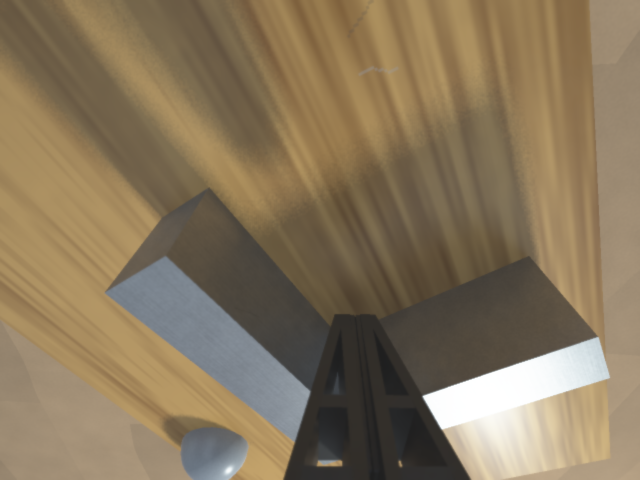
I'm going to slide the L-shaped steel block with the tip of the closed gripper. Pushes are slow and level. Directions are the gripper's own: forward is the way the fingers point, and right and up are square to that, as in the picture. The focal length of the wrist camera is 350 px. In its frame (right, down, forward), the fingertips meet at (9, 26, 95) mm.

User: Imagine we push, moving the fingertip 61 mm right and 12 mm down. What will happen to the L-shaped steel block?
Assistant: It slides, and turns clockwise by about 15° (seen from above).

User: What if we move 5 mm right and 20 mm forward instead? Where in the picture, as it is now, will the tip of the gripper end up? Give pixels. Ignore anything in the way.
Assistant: (364, 286)

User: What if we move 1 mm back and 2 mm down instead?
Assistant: (352, 345)
